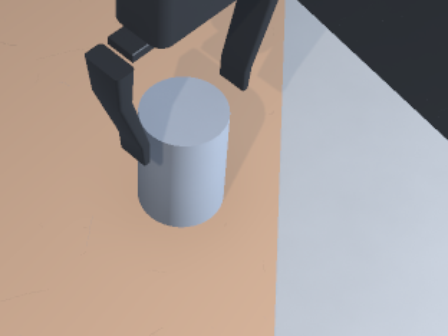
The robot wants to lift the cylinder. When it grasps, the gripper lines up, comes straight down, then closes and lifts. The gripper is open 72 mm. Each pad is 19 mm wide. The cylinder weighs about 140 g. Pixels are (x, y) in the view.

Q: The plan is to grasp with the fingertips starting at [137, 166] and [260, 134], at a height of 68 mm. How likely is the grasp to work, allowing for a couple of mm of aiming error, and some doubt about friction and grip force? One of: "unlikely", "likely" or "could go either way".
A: could go either way
